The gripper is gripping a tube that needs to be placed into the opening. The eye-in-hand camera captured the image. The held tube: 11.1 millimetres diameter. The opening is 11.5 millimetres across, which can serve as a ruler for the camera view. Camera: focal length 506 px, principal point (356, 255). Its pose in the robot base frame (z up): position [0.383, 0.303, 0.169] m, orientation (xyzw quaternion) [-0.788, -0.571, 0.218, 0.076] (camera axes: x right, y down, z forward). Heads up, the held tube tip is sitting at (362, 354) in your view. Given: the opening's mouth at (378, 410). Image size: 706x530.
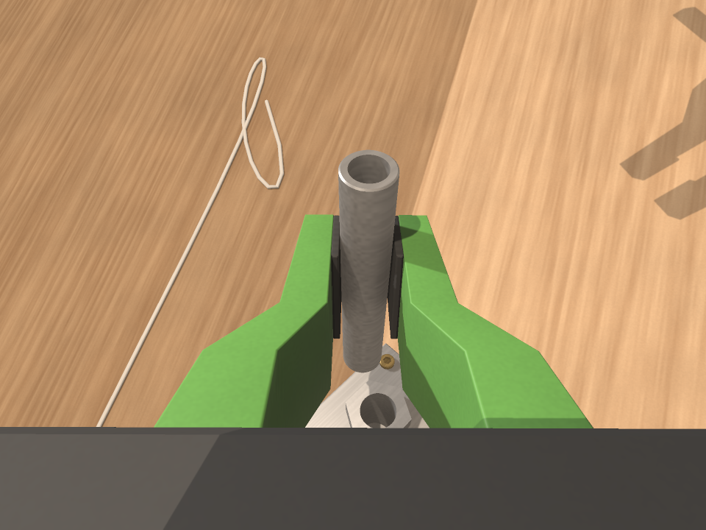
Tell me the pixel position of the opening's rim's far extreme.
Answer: (379, 393)

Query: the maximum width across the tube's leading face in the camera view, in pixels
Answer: 38

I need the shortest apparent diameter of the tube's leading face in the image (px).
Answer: 34

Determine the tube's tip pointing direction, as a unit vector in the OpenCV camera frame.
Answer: [-0.01, 0.62, 0.78]

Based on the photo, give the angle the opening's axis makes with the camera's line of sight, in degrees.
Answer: 21.8

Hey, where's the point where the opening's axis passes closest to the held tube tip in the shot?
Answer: (381, 381)

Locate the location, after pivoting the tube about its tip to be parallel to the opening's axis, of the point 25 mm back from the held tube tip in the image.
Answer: (363, 308)

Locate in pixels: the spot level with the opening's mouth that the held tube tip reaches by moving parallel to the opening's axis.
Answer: (361, 386)

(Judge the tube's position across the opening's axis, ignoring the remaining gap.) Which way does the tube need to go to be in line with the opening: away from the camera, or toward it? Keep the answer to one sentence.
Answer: It needs to go toward the camera.

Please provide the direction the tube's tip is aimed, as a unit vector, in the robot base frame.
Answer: [0.20, -0.32, -0.93]

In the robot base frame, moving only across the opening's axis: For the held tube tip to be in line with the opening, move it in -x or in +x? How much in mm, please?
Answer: 9.0 mm +x

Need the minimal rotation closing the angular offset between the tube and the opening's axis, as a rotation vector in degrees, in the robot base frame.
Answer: [0, 0, 0]
